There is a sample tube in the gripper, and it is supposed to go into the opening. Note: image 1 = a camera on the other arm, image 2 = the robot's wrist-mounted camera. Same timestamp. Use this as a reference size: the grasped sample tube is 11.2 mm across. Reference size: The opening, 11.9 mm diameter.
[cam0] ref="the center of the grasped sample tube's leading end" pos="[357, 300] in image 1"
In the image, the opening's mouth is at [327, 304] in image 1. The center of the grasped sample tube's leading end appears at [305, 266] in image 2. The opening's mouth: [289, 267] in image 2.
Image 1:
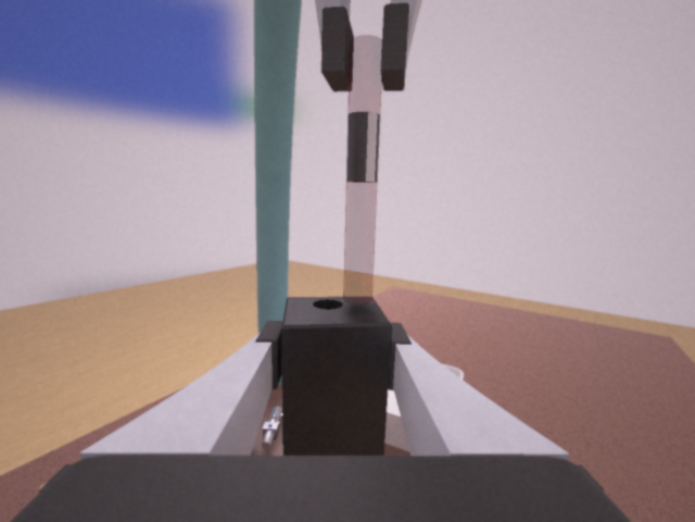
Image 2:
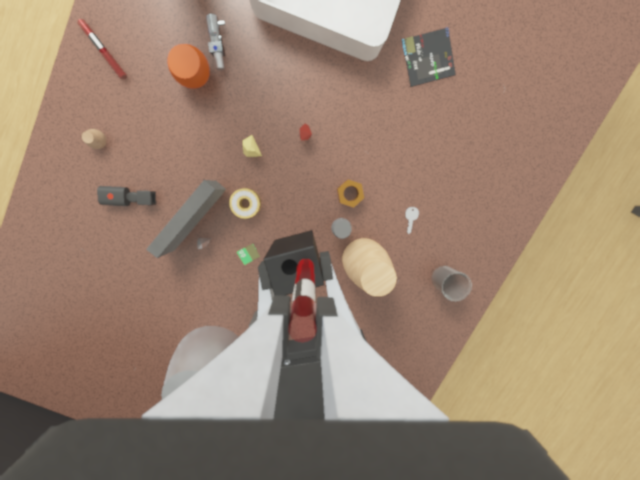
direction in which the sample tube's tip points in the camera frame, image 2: [-0.03, -0.19, 0.98]
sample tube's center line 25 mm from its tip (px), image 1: [359, 235]
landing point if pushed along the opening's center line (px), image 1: [357, 305]
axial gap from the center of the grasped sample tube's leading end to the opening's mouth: 2 mm
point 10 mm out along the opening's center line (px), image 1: [328, 279]
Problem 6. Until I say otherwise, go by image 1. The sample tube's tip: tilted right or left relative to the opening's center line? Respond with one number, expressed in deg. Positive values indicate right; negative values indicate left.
0
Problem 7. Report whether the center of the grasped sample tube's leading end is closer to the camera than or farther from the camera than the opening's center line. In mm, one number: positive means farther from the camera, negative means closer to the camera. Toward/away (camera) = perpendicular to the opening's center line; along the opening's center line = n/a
0
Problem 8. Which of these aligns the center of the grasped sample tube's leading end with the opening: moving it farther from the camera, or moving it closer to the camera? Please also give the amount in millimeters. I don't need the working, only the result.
0 mm
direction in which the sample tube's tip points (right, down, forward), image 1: [-0.03, 0.98, 0.20]
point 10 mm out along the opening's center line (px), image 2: [288, 271]
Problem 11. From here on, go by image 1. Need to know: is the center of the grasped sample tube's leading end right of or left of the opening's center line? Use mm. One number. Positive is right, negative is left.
11
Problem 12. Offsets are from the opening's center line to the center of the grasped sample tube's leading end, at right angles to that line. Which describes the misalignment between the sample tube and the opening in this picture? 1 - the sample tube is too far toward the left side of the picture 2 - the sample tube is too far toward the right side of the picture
2
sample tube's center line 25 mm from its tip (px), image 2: [305, 277]
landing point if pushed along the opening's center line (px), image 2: [305, 265]
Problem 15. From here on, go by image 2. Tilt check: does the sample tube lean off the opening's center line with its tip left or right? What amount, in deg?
0 degrees
